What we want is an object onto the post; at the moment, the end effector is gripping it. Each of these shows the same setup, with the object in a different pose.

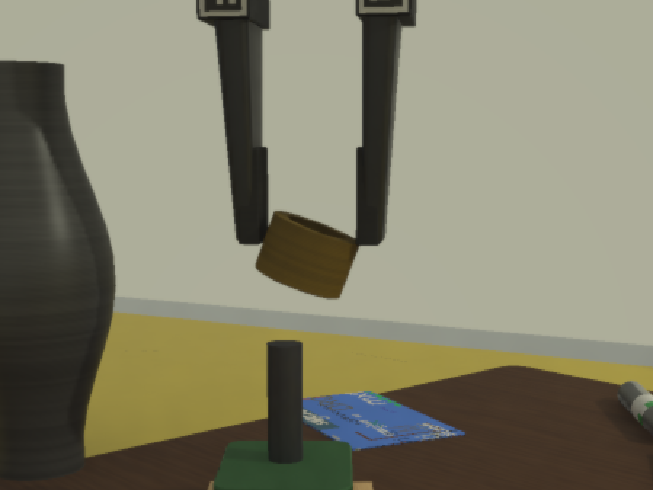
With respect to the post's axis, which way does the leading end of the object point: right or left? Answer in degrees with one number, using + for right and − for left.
-20.4
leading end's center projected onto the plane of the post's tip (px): (297, 325)

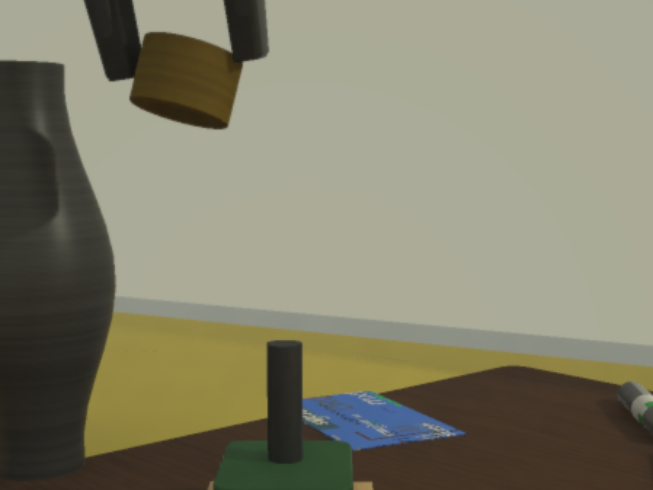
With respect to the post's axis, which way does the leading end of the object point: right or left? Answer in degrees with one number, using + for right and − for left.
-14.8
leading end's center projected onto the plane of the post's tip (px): (185, 339)

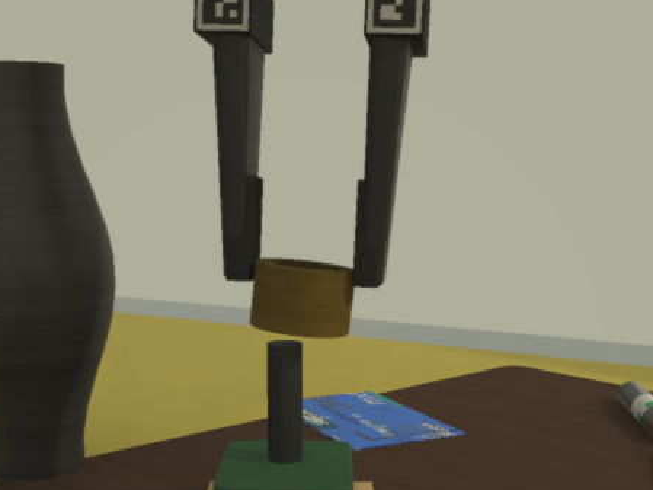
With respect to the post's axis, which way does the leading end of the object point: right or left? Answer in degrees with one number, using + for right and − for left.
-6.4
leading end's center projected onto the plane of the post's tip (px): (299, 345)

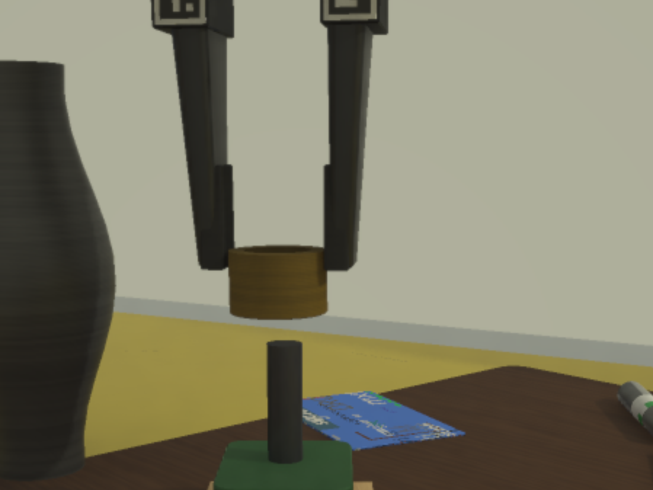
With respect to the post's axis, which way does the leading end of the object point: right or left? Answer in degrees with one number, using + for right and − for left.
+0.2
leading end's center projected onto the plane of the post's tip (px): (278, 340)

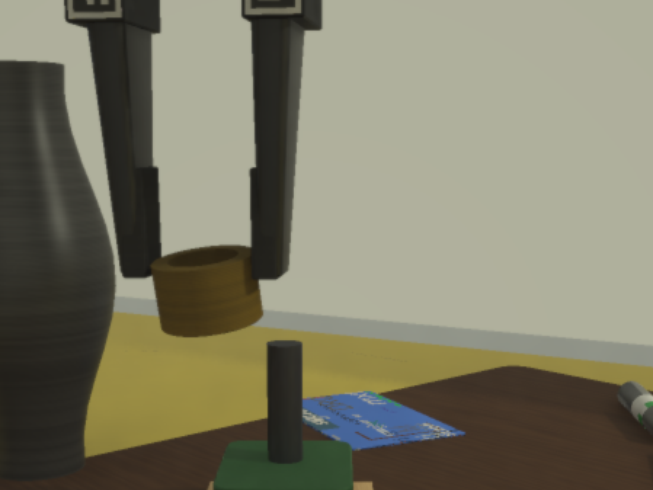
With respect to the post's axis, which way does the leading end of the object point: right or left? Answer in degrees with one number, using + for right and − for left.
+6.9
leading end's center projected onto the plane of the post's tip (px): (213, 351)

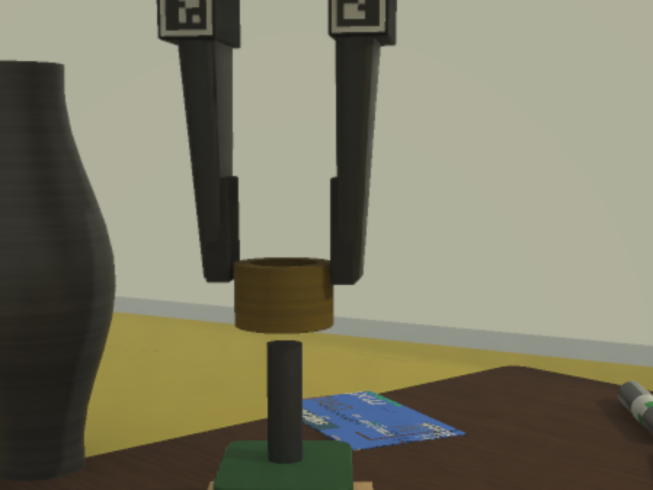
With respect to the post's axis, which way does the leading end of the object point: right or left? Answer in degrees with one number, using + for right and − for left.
0.0
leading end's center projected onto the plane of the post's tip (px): (284, 343)

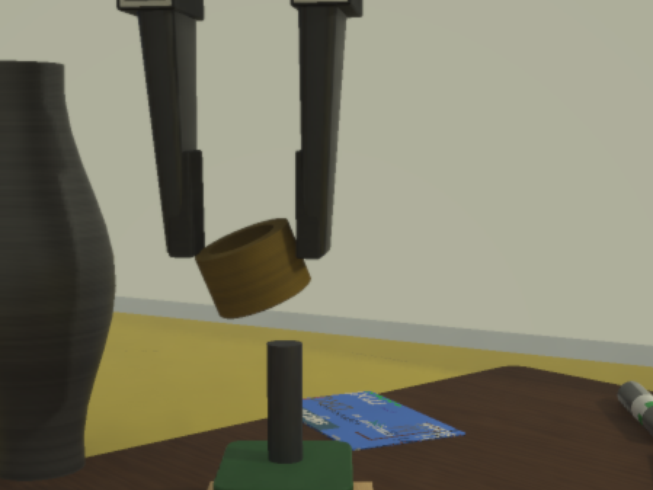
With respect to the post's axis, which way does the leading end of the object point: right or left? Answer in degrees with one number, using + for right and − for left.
+21.2
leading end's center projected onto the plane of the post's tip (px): (265, 342)

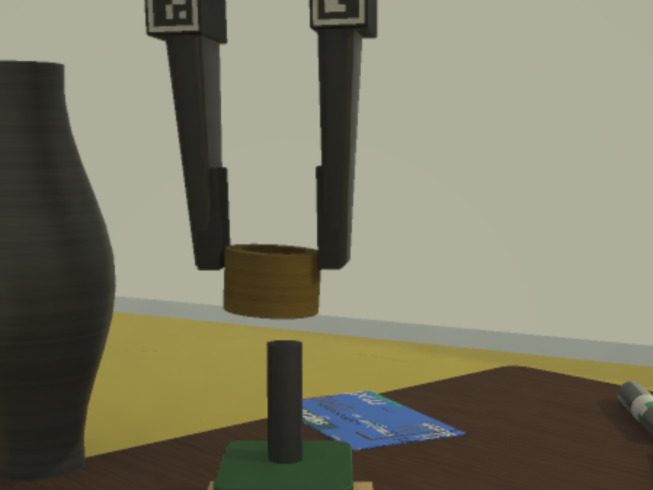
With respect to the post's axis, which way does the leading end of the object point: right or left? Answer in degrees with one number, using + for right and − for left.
-3.4
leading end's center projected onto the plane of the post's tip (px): (271, 336)
